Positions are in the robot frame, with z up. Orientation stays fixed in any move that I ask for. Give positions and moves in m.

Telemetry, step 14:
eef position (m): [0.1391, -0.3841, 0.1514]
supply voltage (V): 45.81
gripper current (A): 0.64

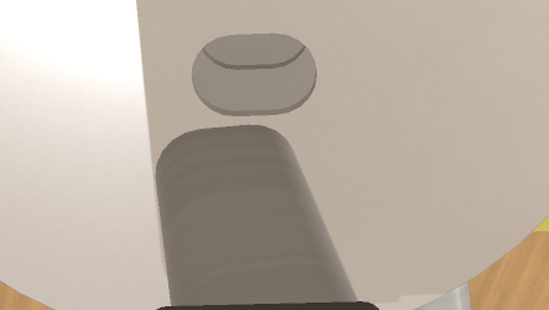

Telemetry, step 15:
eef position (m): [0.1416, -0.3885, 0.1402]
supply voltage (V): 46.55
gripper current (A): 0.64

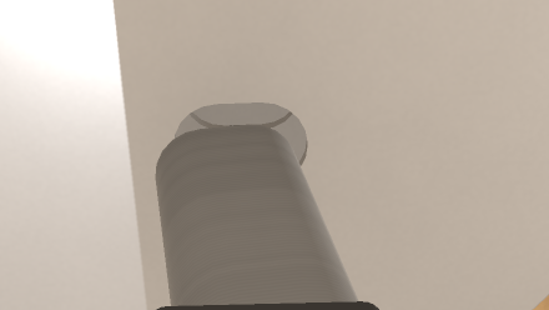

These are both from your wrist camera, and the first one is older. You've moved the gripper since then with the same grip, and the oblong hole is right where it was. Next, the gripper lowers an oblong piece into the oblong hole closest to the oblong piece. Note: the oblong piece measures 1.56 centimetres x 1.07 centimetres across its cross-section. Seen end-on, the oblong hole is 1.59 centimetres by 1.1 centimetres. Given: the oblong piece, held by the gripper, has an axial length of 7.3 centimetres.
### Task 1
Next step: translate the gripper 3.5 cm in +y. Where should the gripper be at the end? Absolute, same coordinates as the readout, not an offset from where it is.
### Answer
[0.1416, -0.3535, 0.1402]
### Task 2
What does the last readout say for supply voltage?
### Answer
46.55 V
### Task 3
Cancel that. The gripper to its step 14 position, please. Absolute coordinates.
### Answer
[0.1391, -0.3841, 0.1514]
